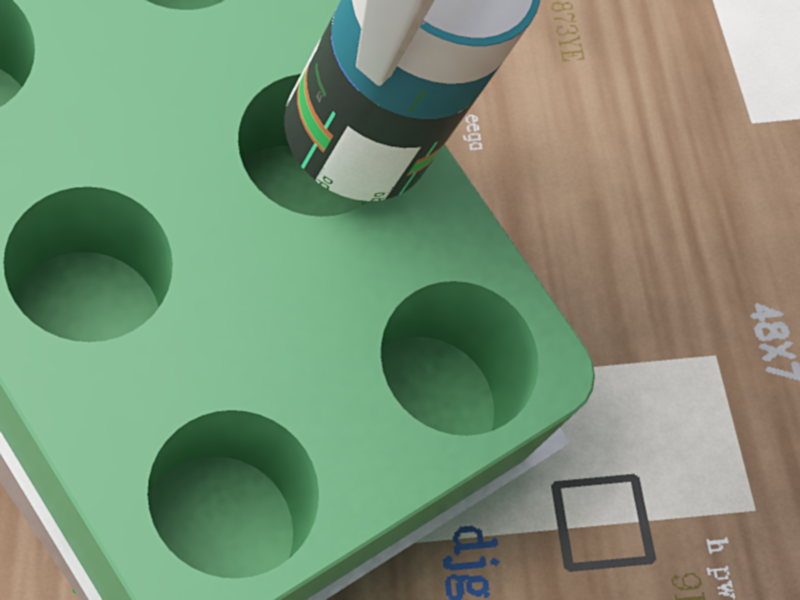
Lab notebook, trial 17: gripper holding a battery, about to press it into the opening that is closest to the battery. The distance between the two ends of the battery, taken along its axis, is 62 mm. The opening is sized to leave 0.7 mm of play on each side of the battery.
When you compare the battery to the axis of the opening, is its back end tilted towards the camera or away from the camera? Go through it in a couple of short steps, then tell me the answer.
If it were straight, the battery would be seen about 28° from end-on
It's seen about 35° from end-on
Its back end leans 35 - 28 = 7° away from the camera, so its leading end points towards the camera
=> Away

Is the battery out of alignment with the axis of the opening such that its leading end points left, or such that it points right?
Left

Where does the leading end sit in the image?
(358, 133)

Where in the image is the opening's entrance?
(316, 143)

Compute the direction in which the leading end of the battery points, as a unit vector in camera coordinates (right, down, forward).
[-0.33, 0.41, 0.85]

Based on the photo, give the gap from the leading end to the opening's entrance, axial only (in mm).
7.2 mm

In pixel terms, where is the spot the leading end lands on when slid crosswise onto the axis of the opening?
(321, 129)

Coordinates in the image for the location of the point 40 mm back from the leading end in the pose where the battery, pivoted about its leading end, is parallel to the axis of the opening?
(394, 44)

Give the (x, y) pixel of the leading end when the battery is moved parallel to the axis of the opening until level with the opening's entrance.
(352, 147)
